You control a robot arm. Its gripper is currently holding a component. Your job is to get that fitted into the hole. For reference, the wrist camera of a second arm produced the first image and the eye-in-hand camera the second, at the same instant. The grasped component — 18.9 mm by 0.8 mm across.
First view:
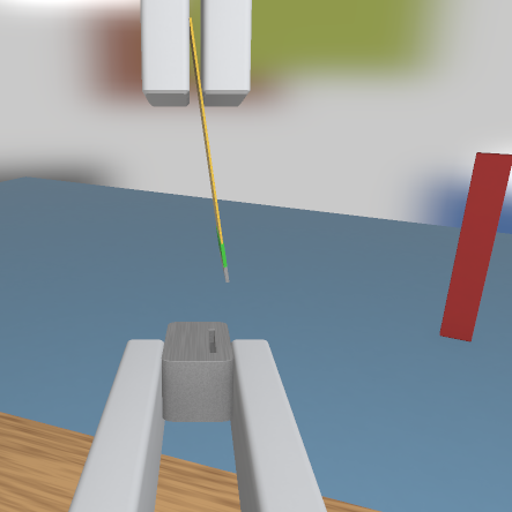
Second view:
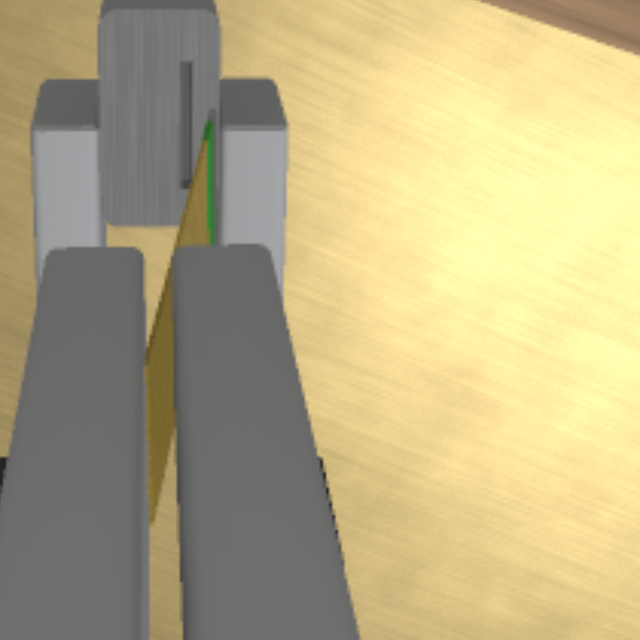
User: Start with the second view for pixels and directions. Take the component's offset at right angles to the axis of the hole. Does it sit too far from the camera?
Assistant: Yes.
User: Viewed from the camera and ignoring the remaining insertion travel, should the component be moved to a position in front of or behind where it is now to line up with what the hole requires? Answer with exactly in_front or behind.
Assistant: in_front
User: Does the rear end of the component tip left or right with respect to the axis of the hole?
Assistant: left
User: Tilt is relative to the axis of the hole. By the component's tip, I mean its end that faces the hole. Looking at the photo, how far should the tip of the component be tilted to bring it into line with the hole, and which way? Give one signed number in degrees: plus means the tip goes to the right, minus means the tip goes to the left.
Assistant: -10°
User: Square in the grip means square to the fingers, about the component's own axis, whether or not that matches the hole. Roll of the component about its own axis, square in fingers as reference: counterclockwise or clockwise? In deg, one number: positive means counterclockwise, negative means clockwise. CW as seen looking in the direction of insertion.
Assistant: +1
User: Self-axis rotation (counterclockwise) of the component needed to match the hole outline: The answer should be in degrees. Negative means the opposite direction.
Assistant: -1
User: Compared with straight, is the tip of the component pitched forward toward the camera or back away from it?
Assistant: The tip is pitched forward toward the camera.
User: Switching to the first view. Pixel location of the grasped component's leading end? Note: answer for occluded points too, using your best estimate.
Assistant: (224, 270)
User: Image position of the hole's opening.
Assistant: (212, 340)
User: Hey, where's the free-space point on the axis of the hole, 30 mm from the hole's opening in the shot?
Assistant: (212, 230)
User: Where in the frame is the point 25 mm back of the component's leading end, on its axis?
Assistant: (211, 176)
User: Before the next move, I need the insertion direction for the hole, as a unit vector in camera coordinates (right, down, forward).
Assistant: [0.00, 0.98, 0.20]
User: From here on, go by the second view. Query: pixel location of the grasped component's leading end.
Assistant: (213, 172)
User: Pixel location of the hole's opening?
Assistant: (186, 126)
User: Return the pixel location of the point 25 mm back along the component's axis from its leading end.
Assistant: (191, 265)
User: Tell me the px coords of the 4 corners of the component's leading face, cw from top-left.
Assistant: (210, 108), (216, 108), (217, 233), (211, 233)
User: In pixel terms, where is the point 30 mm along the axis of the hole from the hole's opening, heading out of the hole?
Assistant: (192, 194)
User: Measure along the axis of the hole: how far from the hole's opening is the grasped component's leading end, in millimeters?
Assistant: 20 mm
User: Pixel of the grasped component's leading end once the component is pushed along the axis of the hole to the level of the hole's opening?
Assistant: (207, 130)
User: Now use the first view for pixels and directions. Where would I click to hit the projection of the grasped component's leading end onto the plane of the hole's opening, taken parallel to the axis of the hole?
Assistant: (224, 340)
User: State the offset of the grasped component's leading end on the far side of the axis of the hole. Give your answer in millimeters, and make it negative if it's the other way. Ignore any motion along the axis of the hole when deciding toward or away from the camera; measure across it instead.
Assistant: 0
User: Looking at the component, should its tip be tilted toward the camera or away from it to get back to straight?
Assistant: toward
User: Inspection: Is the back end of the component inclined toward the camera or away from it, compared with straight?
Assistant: The back end is inclined 8° toward the camera.
